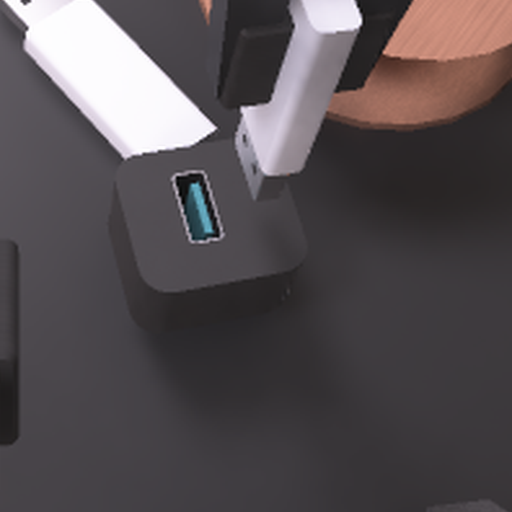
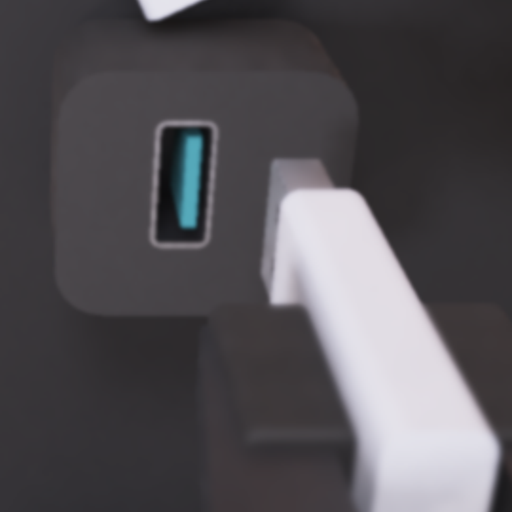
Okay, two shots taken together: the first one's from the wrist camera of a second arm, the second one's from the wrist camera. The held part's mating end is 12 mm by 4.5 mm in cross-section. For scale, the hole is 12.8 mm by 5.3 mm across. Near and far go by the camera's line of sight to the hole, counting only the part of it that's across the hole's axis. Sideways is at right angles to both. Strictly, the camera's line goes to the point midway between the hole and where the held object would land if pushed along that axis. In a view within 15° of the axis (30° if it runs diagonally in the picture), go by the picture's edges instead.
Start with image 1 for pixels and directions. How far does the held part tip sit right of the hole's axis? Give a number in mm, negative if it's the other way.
7.5
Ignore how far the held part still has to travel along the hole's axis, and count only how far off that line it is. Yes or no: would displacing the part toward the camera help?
Yes
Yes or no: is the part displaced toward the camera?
No
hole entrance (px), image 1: (197, 206)
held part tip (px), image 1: (256, 169)
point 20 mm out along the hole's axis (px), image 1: (214, 146)
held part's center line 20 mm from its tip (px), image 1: (279, 104)
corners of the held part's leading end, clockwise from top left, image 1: (233, 140), (259, 136), (279, 198), (254, 203)
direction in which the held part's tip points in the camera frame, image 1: [-0.01, 0.42, 0.91]
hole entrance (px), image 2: (183, 185)
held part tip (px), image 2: (290, 217)
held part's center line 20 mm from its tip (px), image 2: (331, 315)
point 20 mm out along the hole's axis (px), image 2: (207, 273)
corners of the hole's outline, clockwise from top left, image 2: (160, 124), (214, 125), (205, 243), (153, 243)
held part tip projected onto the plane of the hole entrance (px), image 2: (274, 181)
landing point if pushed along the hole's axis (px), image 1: (247, 195)
